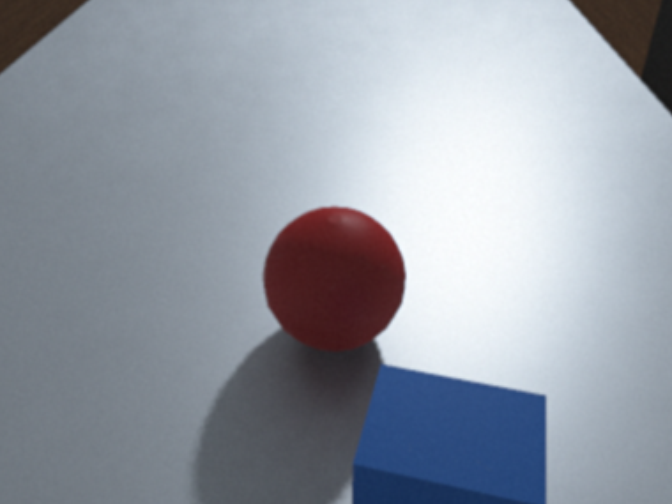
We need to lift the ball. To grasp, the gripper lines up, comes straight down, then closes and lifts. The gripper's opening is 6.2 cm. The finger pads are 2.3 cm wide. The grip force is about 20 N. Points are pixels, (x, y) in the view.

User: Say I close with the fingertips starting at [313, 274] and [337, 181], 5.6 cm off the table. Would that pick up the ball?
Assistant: No.
